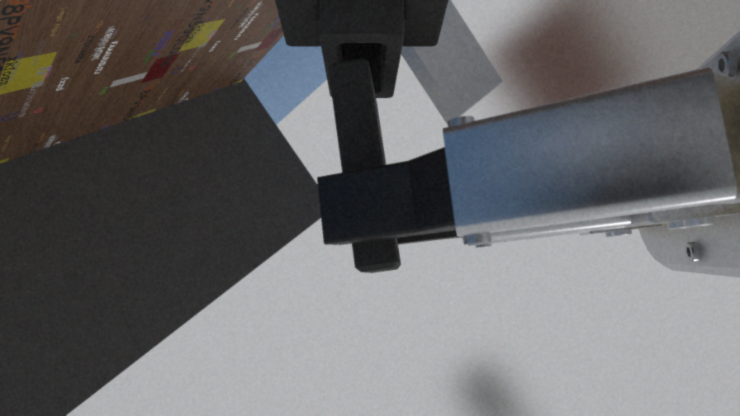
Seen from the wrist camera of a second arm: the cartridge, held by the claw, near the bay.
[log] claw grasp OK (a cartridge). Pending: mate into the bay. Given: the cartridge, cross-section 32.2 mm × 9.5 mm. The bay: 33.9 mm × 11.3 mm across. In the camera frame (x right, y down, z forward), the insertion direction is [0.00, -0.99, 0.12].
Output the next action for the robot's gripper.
Tilt the cartridge's rear end 8° left, pivoting on its tip. Twist it 6° clockwise, as seen from its rear end. Shift the cartridge 0.0018 m right and 0.0011 m to the far side. Then slide it straight in.
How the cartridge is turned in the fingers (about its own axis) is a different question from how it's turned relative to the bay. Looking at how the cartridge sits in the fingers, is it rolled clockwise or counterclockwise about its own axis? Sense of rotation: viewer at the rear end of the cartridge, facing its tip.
Clockwise
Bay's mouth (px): (361, 71)
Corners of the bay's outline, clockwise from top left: (337, 43), (386, 43), (380, 93), (342, 93)
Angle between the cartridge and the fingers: 88°
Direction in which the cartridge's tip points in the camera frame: [-0.14, -0.98, 0.15]
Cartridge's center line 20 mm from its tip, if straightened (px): (354, 159)
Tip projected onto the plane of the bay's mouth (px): (354, 70)
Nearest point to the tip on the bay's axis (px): (361, 86)
